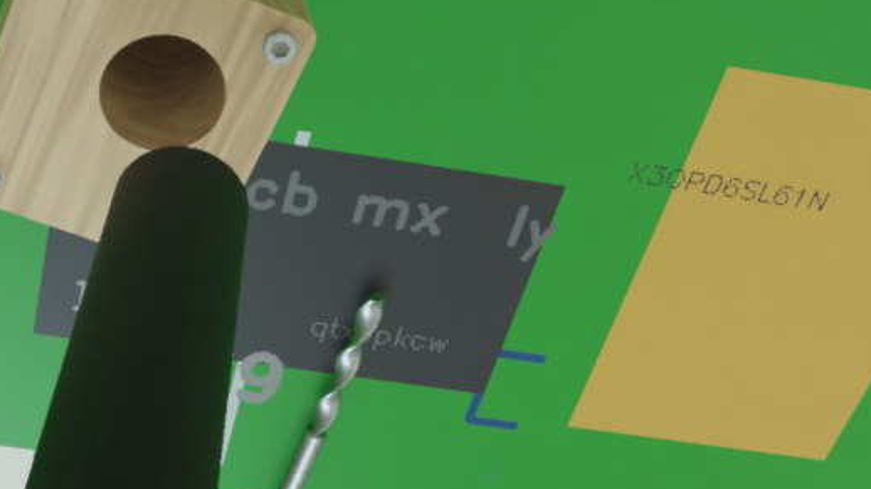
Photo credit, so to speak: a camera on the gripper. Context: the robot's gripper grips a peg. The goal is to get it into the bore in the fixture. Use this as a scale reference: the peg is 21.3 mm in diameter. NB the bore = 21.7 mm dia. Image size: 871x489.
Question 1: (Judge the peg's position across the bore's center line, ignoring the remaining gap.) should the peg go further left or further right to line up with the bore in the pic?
further left

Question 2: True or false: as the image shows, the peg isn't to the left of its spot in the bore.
True

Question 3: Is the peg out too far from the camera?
Yes

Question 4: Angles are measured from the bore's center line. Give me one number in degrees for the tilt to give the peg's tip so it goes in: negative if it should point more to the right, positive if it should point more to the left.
+7.5°

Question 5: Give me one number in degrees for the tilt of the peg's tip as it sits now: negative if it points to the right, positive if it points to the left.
-7.5°
